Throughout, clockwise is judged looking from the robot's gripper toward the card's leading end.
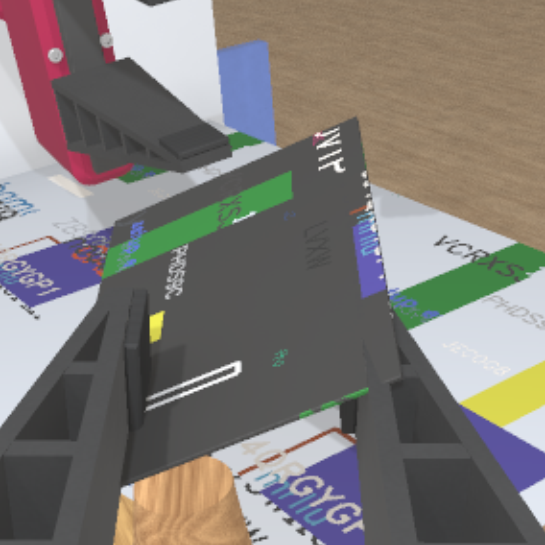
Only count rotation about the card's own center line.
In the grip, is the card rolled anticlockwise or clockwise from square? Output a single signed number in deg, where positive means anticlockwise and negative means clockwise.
26.4
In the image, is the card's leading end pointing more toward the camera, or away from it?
Away
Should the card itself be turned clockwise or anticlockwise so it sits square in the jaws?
Clockwise
